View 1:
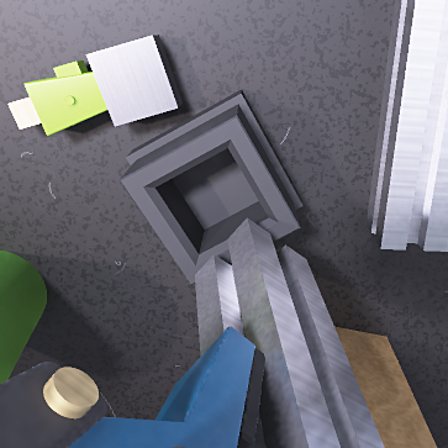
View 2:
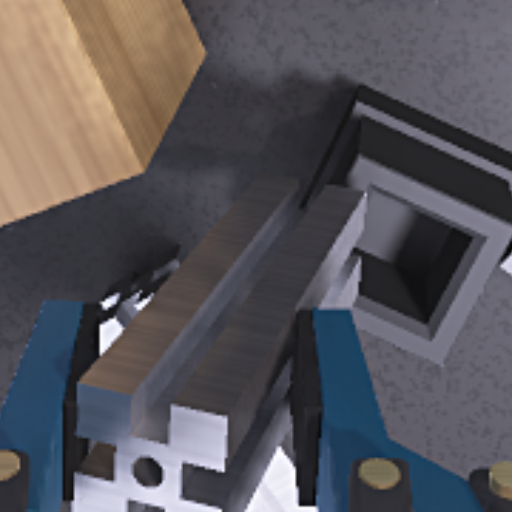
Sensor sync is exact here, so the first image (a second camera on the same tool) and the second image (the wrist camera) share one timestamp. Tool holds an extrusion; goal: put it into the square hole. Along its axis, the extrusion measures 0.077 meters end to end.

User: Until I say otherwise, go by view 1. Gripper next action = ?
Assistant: Swing the extrusion's tail end 8° to the left and 8° nearer to the camera, pivoting on its tip. Roll it 21° clockwise, as seen from its tail end. Shift the extrusion 10.7 mm to the left and 14.6 mm nearer to the camera. Then guide it straight in.
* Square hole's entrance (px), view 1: (212, 205)
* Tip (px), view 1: (251, 267)
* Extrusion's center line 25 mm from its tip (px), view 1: (267, 330)
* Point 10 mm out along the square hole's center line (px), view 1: (209, 218)
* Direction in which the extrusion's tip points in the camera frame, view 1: [-0.21, -0.47, 0.86]
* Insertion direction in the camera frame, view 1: [-0.09, -0.34, 0.93]
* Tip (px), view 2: (309, 232)
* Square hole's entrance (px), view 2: (400, 263)
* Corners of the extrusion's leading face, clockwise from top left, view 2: (260, 172), (366, 191), (358, 293), (254, 273)
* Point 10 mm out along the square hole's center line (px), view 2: (400, 289)
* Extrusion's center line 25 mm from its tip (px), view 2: (269, 292)
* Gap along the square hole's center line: 2.8 mm
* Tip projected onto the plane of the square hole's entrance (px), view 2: (310, 226)
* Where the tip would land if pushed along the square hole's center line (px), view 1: (251, 262)

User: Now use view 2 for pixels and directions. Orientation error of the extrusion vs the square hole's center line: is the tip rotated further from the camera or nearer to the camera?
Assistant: Further

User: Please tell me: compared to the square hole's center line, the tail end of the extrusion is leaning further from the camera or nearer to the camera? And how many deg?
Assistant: 2° nearer
